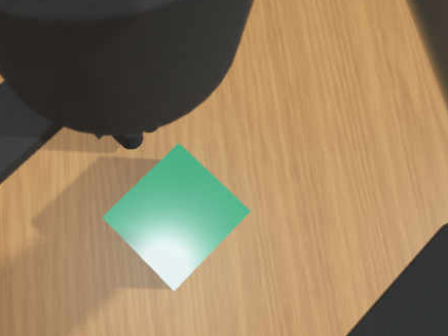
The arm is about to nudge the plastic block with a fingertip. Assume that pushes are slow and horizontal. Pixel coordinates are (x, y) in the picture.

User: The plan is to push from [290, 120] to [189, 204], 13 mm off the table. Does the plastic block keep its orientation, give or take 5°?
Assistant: Yes
